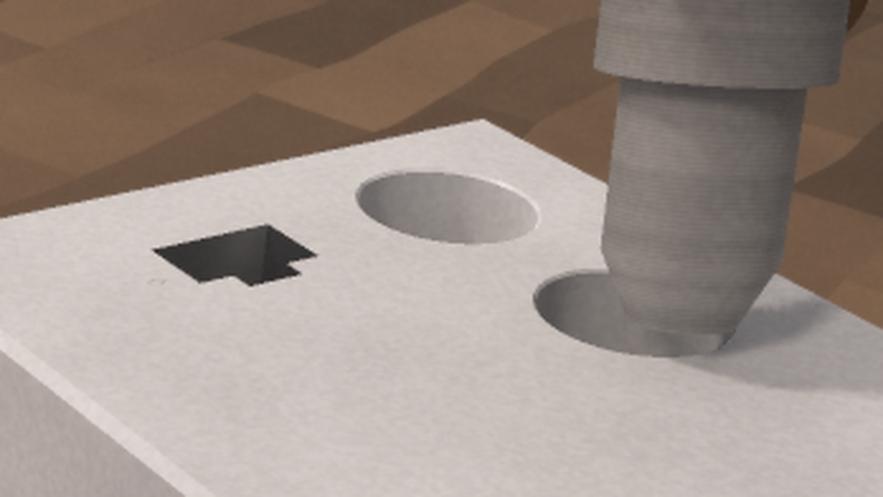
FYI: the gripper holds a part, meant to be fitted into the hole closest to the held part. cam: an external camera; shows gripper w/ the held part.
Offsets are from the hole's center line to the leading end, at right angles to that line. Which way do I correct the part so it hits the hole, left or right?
left

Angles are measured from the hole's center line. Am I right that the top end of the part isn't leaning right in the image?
Yes

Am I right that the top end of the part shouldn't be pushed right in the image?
No

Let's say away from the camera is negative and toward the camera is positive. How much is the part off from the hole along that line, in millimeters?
+4.3 mm

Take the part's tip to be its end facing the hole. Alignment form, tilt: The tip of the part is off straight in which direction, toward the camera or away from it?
The tip is off straight by 13° toward the camera.

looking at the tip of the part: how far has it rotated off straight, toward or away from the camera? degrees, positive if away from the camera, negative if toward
-13°

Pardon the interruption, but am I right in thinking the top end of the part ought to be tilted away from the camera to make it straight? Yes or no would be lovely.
No
